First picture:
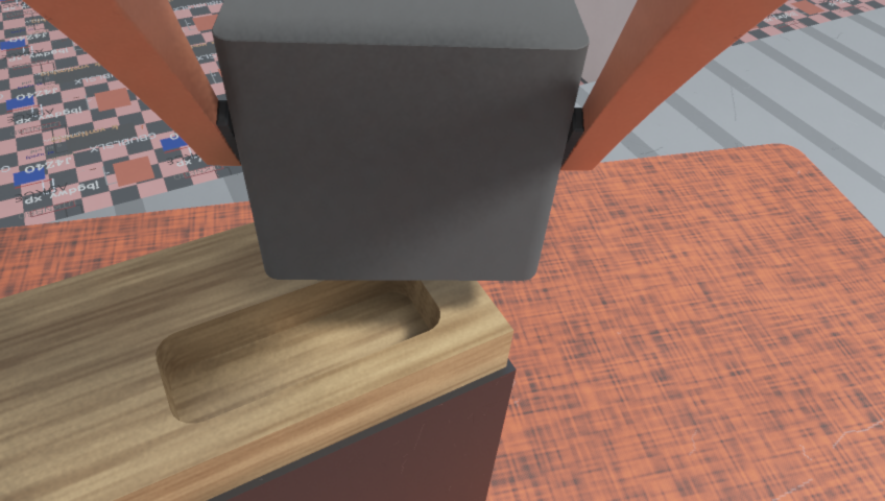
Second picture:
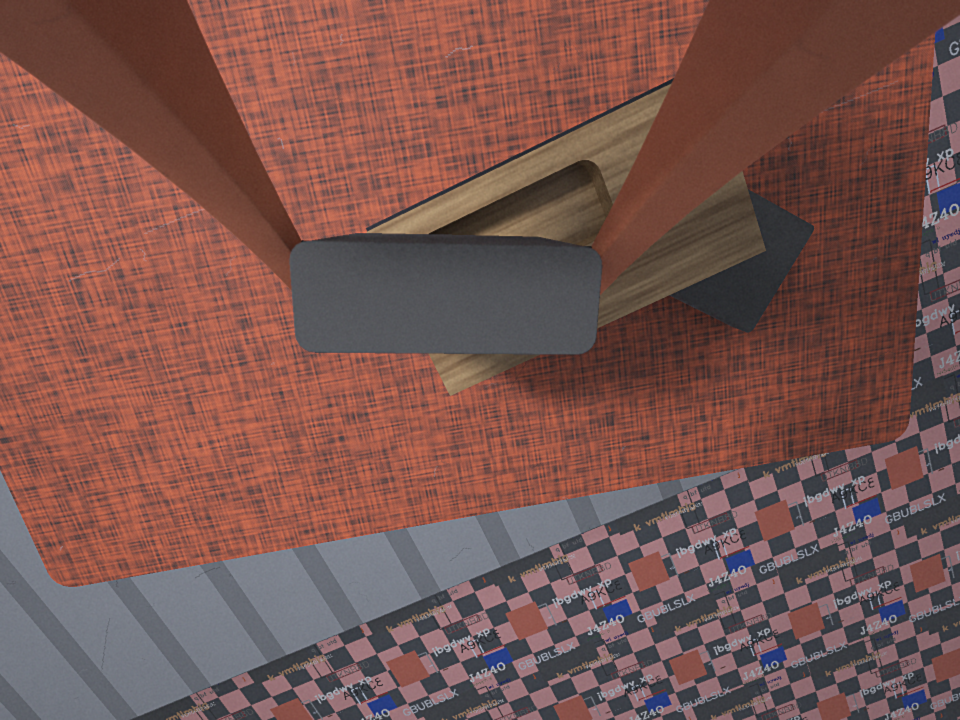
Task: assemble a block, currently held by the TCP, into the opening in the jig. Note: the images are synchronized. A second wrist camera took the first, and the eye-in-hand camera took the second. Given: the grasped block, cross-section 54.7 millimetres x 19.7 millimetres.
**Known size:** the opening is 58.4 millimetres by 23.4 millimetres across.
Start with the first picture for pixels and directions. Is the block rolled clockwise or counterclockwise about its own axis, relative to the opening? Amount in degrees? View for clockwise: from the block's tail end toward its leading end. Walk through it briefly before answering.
Across its leading end, its midline runs from (269, 244) to (532, 246)
Matched to the opening, that would run from (275, 288) to (512, 207)
So it's rolled about 26° clockwise
=> clockwise, 26°
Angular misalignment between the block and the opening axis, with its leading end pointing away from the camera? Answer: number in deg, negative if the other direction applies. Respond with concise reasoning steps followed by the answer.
If it were straight, the block would be seen about 44° from end-on
It's seen about 44° from end-on
Its tail end leans 44 - 44 = 0°
=> 0
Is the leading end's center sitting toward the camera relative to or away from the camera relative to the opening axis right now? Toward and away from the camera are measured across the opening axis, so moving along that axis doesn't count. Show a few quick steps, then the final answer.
Leading end at (402, 245), opening at (303, 331)
Gap along the axis ≈ 16.6 mm
Pushed straight in, it lands at (402, 296)
Its miss has a component of 26.3 px away from the camera
Scale that way ≈ 3.56 px/mm
Offset = 26.3 / 3.56 = 7.4 mm
=> away
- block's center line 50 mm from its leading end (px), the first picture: (404, 17)
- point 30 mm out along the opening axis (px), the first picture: (286, 231)
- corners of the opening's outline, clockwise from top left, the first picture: (150, 341), (402, 253), (449, 322), (176, 432)
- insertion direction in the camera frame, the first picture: [-0.05, 0.69, 0.72]
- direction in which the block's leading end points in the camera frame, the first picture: [-0.05, 0.69, 0.72]
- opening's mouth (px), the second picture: (519, 234)
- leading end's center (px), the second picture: (448, 271)
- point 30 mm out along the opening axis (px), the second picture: (534, 238)
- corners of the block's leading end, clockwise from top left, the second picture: (345, 232), (550, 236), (546, 308), (348, 306)
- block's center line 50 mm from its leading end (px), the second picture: (448, 299)
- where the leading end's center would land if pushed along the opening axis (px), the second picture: (448, 266)
